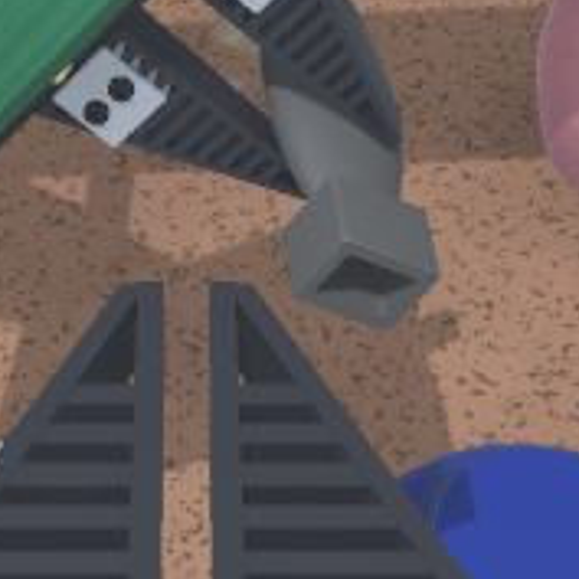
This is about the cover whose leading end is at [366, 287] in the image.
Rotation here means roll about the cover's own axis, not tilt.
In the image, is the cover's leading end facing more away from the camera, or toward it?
Toward

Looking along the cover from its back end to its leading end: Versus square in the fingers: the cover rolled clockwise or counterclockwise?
Clockwise
